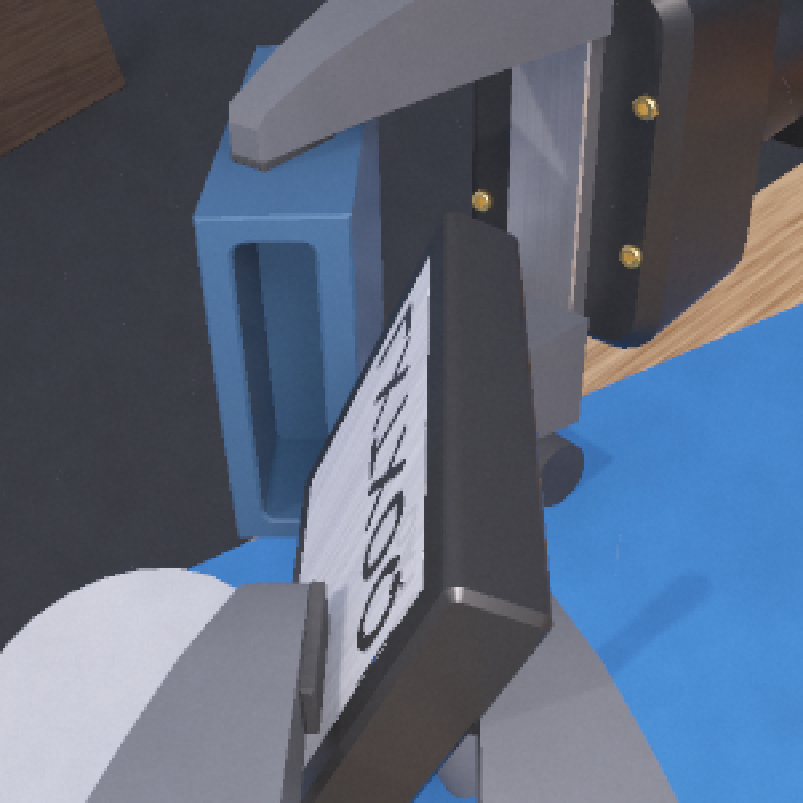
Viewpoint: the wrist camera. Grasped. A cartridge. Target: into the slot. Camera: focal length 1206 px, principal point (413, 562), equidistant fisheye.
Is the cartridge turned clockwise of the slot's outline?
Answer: Yes.

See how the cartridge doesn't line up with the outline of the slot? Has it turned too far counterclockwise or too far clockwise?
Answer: clockwise

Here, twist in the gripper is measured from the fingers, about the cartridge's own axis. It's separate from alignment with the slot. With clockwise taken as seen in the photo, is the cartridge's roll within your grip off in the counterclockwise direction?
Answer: No

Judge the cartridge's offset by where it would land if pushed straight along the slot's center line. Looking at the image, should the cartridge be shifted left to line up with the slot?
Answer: Yes

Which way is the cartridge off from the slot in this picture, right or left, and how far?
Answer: Right, 16 mm

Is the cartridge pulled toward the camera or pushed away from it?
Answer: pulled

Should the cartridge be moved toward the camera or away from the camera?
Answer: away from the camera
